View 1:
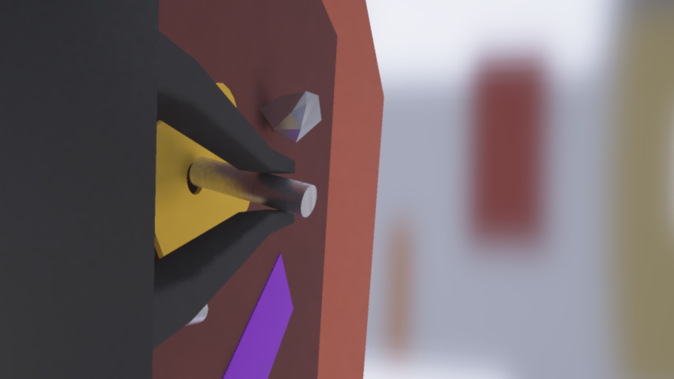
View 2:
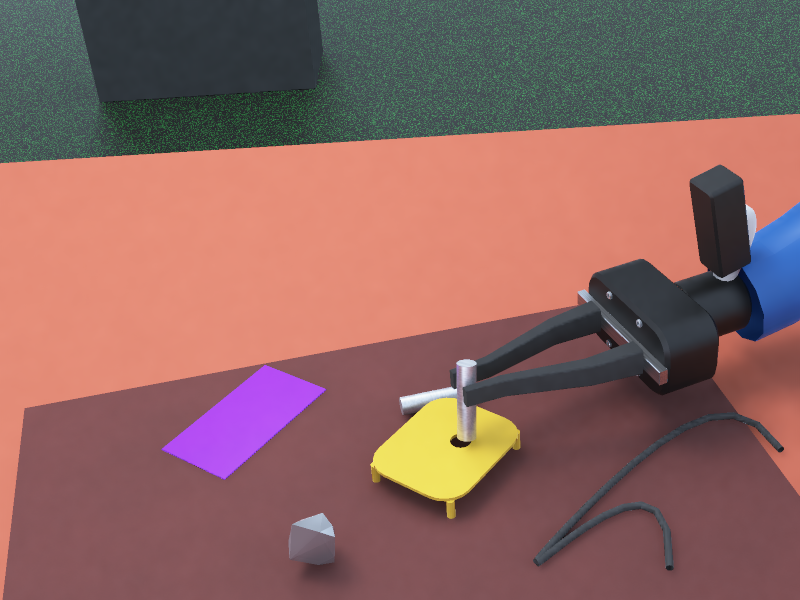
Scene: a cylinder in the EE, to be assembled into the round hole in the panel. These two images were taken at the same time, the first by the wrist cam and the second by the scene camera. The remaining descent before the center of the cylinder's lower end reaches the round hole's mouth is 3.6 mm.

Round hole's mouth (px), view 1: (195, 178)
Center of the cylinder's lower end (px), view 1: (200, 171)
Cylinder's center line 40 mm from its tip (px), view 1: (289, 195)
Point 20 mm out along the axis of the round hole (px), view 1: (242, 178)
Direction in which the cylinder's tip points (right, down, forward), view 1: [-0.91, -0.23, 0.35]
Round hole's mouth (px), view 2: (460, 440)
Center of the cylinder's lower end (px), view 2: (466, 437)
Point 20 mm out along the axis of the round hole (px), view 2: (459, 415)
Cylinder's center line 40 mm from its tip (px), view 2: (466, 375)
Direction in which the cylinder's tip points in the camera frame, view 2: [0.02, 0.95, 0.32]
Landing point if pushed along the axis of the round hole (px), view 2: (467, 441)
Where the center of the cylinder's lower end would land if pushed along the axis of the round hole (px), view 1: (191, 171)
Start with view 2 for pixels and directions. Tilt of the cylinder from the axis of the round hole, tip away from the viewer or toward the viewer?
Toward
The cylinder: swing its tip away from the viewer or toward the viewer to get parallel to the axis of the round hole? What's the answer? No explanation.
Away
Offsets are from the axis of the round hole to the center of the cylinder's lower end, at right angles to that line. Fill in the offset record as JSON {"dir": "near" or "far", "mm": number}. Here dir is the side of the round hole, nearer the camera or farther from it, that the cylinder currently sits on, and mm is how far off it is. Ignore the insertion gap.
{"dir": "near", "mm": 1.4}
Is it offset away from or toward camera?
Toward
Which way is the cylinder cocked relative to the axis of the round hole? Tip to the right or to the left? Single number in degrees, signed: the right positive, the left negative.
-3
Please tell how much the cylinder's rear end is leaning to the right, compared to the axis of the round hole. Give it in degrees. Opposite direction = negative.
3
